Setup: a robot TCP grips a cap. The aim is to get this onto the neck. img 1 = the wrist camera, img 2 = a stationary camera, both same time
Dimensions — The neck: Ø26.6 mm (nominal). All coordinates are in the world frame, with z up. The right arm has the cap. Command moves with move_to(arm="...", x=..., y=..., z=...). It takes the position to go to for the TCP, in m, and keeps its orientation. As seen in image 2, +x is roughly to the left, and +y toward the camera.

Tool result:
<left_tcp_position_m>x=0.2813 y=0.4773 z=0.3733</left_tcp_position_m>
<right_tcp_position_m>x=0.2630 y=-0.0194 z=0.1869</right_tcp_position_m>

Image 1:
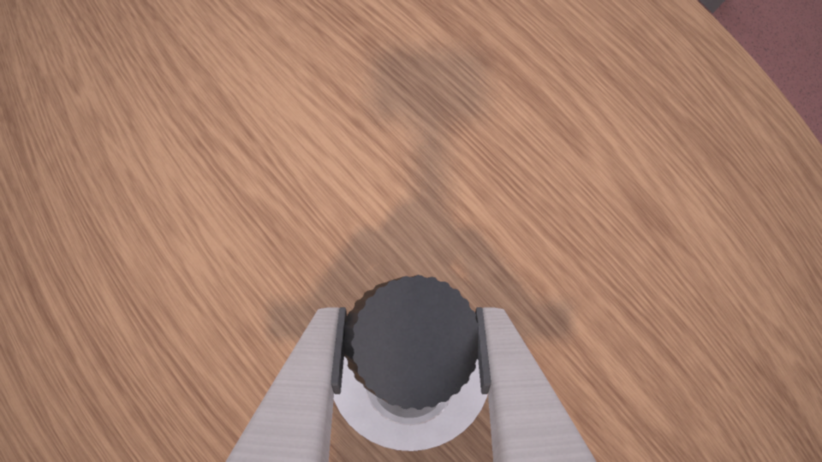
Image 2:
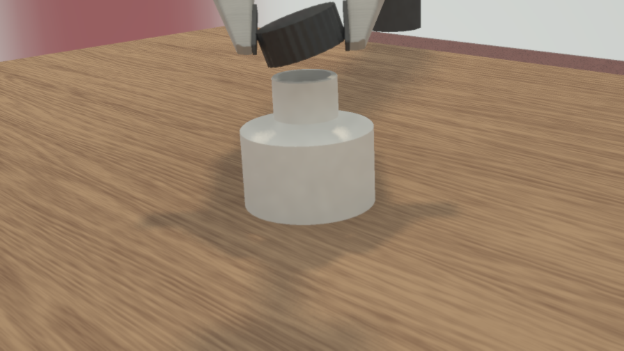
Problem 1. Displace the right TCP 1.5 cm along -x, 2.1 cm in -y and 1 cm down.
move_to(arm="right", x=0.2480, y=-0.0404, z=0.1769)
